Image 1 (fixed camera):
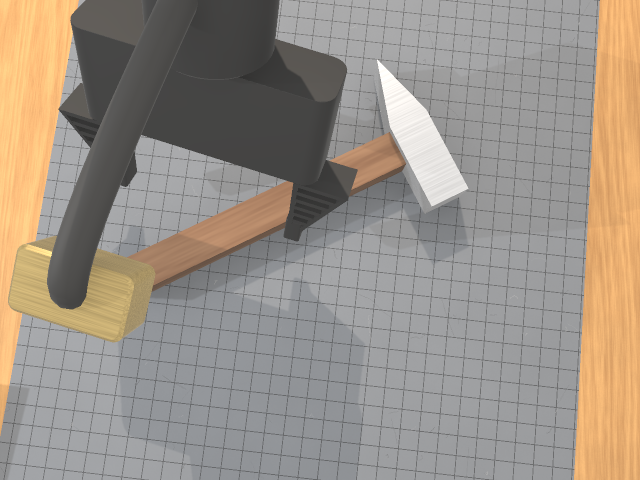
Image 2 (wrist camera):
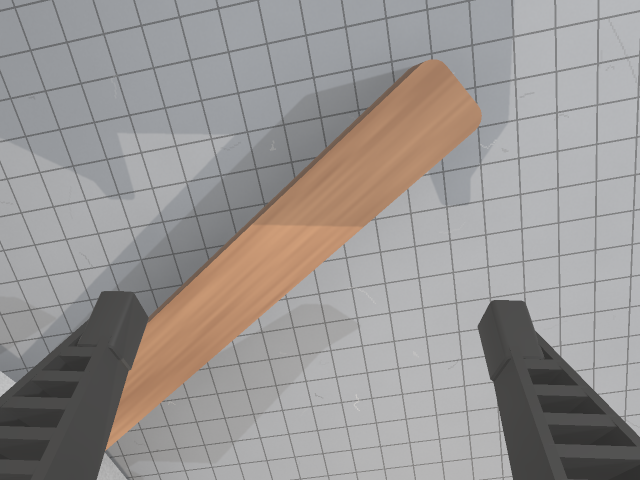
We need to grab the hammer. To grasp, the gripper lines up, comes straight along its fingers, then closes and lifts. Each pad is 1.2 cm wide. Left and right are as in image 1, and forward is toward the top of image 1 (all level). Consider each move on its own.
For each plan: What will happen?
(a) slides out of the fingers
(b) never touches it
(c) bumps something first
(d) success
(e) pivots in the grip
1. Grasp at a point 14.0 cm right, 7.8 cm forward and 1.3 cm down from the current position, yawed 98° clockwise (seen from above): c
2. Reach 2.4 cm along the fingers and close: e
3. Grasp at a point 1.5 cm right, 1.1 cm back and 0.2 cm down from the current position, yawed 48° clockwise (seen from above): b
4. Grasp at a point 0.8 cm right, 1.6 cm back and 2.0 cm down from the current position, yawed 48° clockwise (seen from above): e
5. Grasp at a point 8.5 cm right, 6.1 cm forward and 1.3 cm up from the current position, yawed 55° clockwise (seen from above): b
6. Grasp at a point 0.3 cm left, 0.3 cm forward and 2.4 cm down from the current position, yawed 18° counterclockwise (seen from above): c
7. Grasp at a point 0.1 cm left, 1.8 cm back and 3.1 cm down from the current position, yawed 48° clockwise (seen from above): c
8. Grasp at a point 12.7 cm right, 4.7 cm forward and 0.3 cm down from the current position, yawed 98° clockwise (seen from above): a
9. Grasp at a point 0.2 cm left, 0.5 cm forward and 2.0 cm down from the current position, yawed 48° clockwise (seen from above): e
